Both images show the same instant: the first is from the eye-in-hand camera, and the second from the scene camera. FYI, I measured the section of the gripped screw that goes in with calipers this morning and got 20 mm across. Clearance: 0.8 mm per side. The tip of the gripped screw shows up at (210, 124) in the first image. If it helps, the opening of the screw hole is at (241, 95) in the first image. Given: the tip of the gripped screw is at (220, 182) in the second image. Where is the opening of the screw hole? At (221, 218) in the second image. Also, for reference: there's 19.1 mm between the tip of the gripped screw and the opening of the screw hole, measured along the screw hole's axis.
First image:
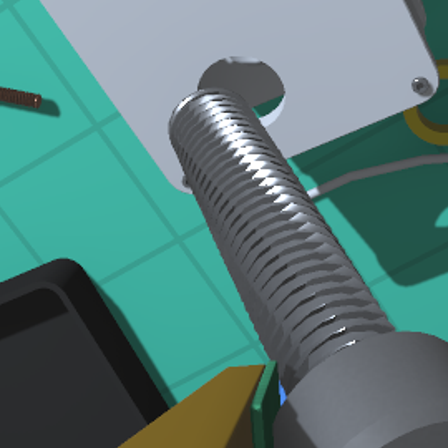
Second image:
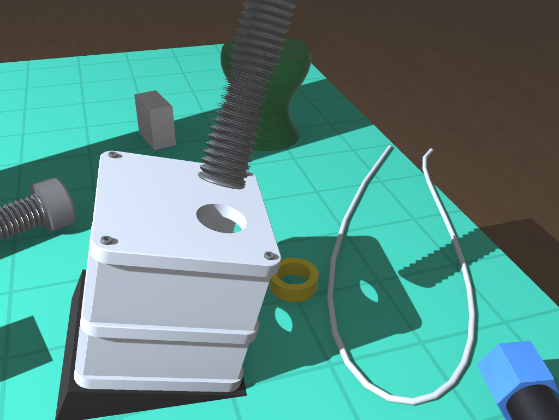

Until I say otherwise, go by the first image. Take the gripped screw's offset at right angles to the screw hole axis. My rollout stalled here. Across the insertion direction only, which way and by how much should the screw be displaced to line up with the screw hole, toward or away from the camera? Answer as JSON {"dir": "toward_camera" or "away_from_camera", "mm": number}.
{"dir": "away_from_camera", "mm": 2}
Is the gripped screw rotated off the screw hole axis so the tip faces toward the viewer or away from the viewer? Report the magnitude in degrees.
7° away
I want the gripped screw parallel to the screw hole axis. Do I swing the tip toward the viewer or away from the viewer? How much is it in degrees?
7° toward
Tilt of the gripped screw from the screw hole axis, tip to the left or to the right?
left
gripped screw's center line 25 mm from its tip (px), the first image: (240, 178)
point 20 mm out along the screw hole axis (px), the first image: (234, 137)
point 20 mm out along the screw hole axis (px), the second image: (231, 177)
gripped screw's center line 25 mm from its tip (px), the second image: (237, 121)
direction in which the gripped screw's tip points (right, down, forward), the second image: [-0.28, 0.95, 0.17]
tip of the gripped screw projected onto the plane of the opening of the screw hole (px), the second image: (211, 221)
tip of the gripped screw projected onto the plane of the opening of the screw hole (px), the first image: (219, 85)
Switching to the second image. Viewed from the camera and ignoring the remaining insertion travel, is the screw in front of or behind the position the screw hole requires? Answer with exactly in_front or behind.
in_front
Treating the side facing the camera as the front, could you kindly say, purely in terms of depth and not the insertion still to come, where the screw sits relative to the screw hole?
In front of it
